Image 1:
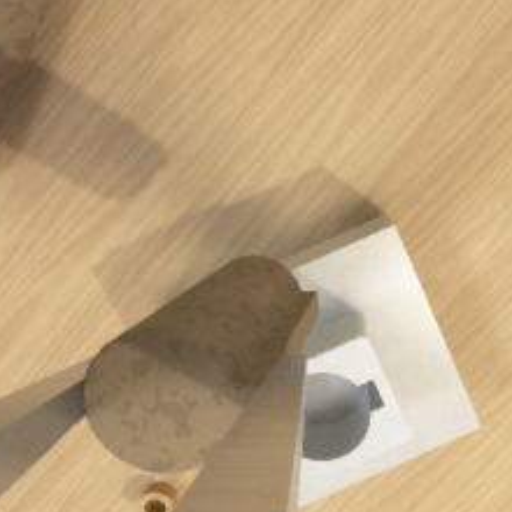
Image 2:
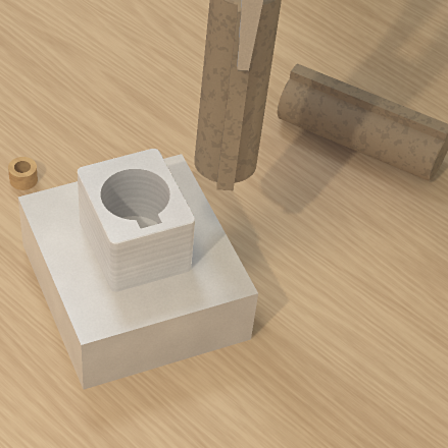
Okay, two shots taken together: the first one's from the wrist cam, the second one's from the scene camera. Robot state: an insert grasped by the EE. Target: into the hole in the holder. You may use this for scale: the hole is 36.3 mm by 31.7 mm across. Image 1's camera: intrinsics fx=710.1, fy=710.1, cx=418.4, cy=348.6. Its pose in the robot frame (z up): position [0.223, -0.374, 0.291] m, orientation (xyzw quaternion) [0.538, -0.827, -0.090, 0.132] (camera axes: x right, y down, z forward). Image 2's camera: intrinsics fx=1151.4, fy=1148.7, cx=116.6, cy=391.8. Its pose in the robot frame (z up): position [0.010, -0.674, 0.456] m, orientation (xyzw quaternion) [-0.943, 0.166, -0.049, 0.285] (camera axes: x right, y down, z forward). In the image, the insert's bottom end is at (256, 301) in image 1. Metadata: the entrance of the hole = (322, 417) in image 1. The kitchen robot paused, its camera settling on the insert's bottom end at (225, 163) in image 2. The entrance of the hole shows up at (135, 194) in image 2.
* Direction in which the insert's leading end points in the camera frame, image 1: [-0.02, -0.27, 0.96]
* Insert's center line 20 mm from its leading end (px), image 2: (229, 128)
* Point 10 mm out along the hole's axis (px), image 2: (135, 178)
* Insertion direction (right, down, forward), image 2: [0.00, 0.55, 0.83]
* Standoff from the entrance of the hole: 2.4 mm
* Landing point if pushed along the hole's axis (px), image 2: (224, 167)
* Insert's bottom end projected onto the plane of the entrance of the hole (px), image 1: (257, 299)
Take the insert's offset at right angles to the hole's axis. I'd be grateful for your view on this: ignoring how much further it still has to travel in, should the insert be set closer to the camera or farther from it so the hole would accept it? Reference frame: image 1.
farther
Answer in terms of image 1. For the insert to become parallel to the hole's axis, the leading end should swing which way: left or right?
Left
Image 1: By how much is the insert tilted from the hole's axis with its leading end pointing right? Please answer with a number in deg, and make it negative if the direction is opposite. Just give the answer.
6
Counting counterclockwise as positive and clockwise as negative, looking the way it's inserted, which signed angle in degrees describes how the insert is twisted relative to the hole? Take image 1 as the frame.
-24°
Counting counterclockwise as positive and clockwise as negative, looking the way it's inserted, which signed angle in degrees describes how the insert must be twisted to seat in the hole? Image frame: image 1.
24°
